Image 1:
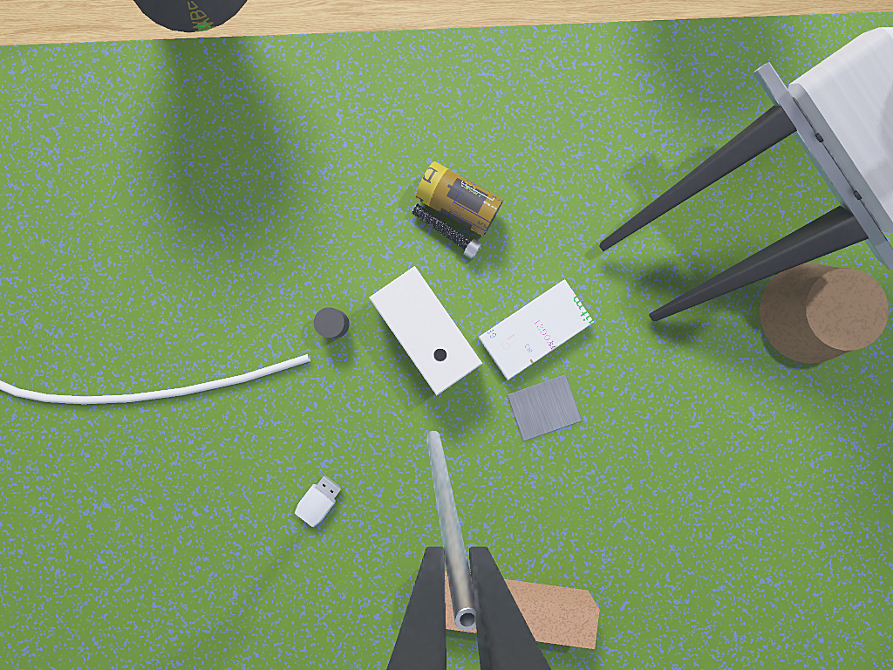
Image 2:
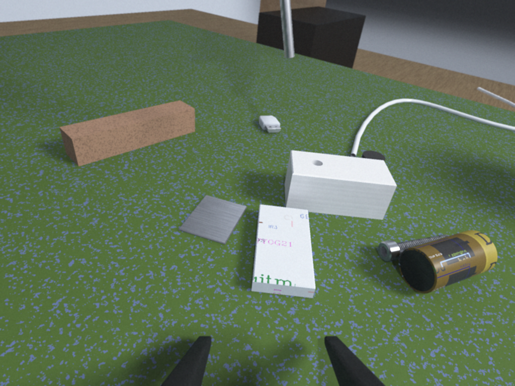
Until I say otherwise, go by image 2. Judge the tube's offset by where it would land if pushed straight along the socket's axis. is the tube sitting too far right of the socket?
no
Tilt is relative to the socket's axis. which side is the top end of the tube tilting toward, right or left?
left
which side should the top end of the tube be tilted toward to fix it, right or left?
right
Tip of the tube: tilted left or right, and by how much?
Right by 14°
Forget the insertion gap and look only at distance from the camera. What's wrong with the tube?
Too far from the camera.
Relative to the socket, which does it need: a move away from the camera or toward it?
toward
